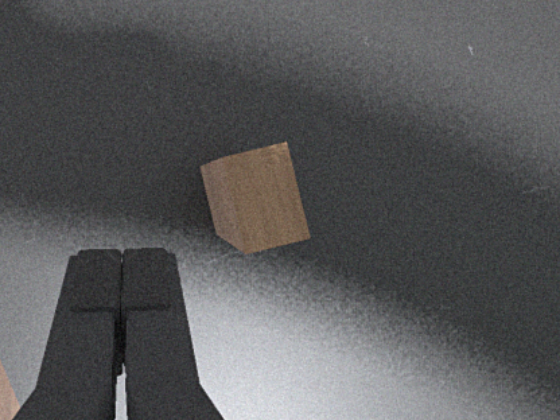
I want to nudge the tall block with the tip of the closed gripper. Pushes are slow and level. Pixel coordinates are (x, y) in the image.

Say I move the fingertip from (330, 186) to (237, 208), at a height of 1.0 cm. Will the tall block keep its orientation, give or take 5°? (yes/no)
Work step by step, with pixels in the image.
In the image, it goes mostly left.
The center of mass is at (245, 196). Projected to the push's height, it's at (234, 195).
The push's line passes below the center of mass.
Pushing left, below the center of mass, turns it clockwise.
Answer: no
